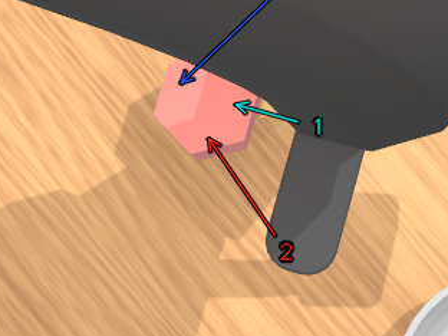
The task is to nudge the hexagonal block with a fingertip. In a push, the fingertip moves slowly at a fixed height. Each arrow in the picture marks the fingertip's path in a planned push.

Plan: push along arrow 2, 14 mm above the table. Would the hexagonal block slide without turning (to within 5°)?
No

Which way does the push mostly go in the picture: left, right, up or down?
up

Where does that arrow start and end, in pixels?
From (275, 235) to (208, 138)
